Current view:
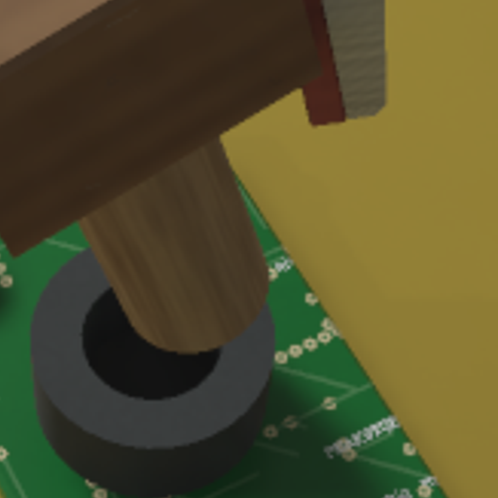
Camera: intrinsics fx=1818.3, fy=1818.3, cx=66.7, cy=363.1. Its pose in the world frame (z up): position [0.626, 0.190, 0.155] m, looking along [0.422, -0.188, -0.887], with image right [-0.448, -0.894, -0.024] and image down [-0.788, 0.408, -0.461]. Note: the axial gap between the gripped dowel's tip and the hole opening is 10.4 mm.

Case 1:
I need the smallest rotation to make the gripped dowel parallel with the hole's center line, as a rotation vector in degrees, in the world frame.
[13, -8, 0]

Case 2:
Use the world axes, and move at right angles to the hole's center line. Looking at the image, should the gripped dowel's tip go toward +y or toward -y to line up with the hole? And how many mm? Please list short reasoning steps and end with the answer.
Move to the right ≈ -3.5 mm, along [-0.52, -0.86, 0.00]
Move away from the viewer ≈ 1.9 mm, along [0.86, -0.52, 0.00]
y: -3.5 × -0.86 + 1.9 × -0.52 = 2.0 mm
So: 2.0 mm +y

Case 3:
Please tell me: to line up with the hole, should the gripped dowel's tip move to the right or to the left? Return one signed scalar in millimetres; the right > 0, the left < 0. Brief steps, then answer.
Lower end at (200, 295), hole at (152, 336)
Gap along the axis ≈ 10.4 mm
Pushed straight in, it lands at (194, 359)
Its miss has a component of 43.8 px to the right
Scale that way ≈ 12.39 px/mm
Offset = 43.8 / 12.39 = 3.5 mm
So: -3.5

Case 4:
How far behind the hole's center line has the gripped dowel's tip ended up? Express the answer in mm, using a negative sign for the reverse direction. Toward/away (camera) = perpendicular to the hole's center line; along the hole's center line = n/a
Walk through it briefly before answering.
Lower end at (200, 295), hole at (152, 336)
Gap along the axis ≈ 10.4 mm
Pushed straight in, it lands at (194, 359)
Its miss has a component of 20.4 px toward the viewer
Scale that way ≈ 10.92 px/mm
Offset = 20.4 / 10.92 = 1.9 mm
So: -1.9

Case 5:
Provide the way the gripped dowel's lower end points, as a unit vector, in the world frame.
[-0.14, -0.22, -0.97]

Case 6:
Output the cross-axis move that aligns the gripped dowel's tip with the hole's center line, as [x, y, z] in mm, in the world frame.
[3.4, 2.1, 0.0]

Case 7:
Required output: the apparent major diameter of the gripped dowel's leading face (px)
113

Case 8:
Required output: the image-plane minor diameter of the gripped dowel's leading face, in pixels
94

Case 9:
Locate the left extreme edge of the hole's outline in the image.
(81, 332)

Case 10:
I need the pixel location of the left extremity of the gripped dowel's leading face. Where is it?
(145, 299)

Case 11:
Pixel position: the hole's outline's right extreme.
(223, 340)

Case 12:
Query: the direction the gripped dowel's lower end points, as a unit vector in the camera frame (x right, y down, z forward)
[0.28, 0.46, 0.84]
